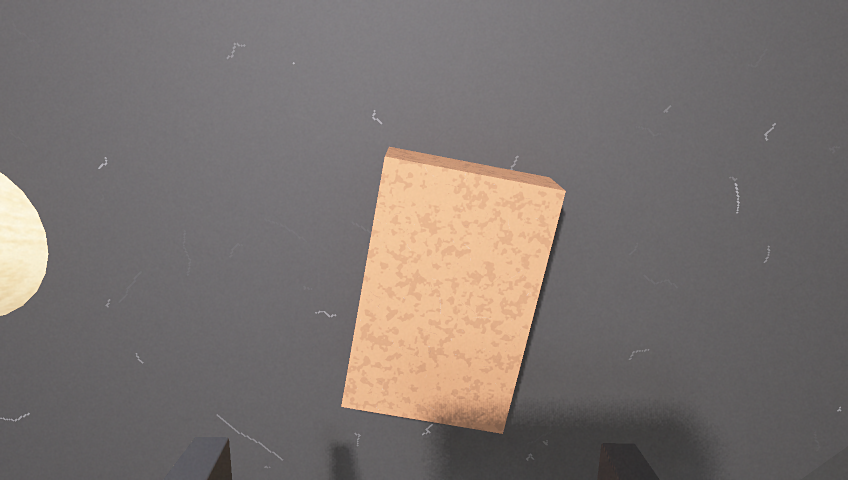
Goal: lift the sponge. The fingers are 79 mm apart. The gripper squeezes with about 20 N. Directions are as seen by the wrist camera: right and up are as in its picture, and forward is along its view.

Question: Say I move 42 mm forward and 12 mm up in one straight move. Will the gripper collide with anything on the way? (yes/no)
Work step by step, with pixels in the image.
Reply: Path of the gripper's tip: (415, 474) to (416, 375)
Height above the table: 105 mm to 61 mm
Nothing is in the way.
Answer: no
